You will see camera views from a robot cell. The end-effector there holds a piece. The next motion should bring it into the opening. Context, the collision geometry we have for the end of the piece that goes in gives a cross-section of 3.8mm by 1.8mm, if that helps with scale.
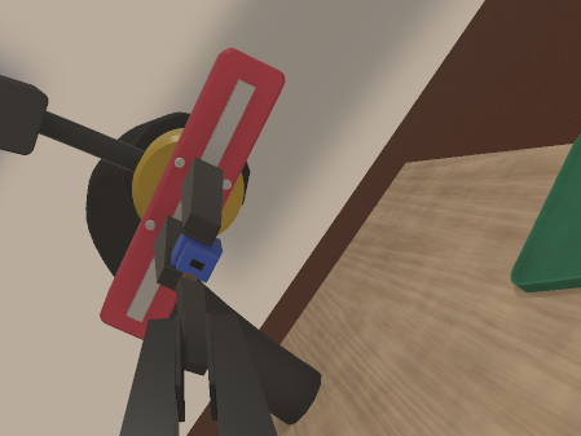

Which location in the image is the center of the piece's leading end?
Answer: (188, 275)
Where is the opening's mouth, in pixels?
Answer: (197, 264)
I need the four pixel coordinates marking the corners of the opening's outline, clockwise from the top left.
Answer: (192, 259), (204, 264), (201, 270), (189, 265)
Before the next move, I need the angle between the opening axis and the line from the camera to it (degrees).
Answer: 18°
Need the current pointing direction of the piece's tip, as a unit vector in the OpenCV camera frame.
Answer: [-0.02, -0.42, 0.91]
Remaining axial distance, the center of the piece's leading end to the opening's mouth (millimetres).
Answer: 21.6 mm
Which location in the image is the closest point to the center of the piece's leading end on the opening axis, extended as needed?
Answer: (198, 286)
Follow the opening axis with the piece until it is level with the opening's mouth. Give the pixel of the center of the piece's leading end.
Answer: (188, 254)
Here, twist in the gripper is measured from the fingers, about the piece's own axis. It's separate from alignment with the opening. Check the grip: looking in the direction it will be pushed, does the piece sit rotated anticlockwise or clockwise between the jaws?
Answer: It sits rotated clockwise between the jaws.
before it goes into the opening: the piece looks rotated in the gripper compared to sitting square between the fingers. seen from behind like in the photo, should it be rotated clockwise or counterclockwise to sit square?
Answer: counterclockwise
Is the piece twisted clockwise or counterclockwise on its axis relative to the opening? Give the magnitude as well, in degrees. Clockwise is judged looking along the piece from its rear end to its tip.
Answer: Can't tell exactly from this view: probably between 11° clockwise and 17° counterclockwise. A closer look or another angle would help.
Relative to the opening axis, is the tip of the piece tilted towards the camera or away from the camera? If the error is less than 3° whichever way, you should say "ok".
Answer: towards
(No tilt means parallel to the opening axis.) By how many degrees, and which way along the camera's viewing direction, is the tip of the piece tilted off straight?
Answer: 12° toward the camera
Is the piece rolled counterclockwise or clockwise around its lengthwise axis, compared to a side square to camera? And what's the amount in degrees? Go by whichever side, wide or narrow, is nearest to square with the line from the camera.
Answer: Can't tell exactly from this view: probably between 38° clockwise and 10° clockwise. I'd look again from closer, or from another side.
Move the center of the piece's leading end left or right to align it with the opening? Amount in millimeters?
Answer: right, 2.7 mm
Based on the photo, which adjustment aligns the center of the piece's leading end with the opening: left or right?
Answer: right
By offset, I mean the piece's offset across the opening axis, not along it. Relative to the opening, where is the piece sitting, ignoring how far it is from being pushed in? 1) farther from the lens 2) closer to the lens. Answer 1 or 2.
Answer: 2
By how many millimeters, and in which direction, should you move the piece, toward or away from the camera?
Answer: 3.6 mm away from the camera
